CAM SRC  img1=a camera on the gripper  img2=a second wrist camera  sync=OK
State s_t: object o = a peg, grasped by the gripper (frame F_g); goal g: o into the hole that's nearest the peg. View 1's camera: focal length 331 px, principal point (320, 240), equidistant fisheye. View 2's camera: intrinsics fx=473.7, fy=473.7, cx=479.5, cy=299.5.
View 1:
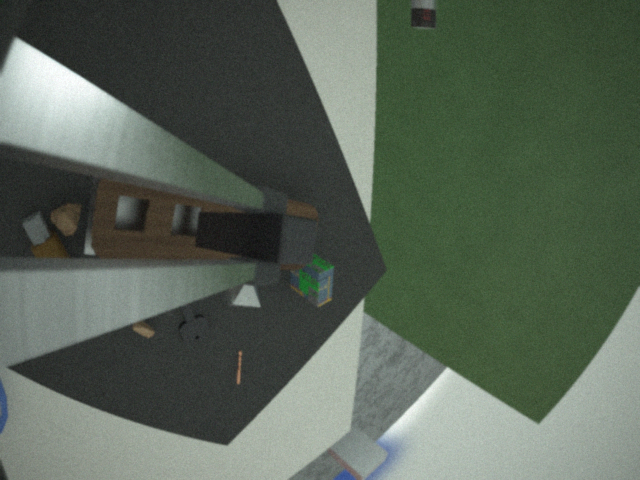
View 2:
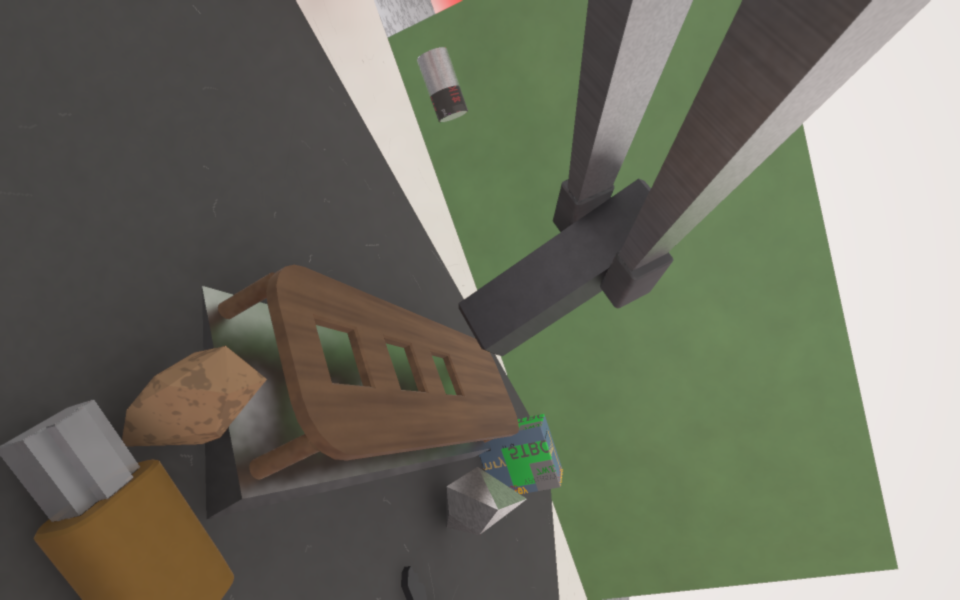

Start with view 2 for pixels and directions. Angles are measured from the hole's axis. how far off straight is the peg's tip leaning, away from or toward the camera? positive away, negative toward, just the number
-2°
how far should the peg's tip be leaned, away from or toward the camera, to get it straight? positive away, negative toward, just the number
+2°
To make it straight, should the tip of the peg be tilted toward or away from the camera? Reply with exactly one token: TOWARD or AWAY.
AWAY
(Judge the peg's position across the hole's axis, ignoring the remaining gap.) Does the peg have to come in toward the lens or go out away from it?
in
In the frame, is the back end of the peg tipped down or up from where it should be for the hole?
up
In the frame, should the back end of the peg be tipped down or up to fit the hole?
down
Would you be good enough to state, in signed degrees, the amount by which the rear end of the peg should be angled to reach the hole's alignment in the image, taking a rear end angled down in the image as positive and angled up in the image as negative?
+7°
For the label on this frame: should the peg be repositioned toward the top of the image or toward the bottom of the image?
Top
